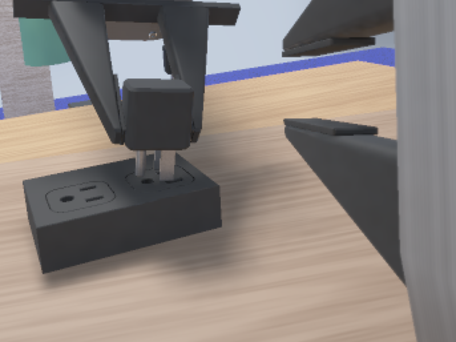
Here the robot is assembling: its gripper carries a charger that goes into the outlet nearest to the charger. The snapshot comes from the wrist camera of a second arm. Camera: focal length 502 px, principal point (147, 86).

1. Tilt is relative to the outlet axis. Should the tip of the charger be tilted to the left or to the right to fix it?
The tip should be tilted to the right.
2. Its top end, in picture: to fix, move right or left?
left
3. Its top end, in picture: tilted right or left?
right
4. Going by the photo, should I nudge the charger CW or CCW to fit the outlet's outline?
Nudge it 8° CCW.
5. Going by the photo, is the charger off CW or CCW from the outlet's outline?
It's off 8° CW.
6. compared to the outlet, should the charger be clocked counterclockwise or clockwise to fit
counterclockwise
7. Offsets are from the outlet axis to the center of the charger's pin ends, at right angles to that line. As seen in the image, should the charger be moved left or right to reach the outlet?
Right
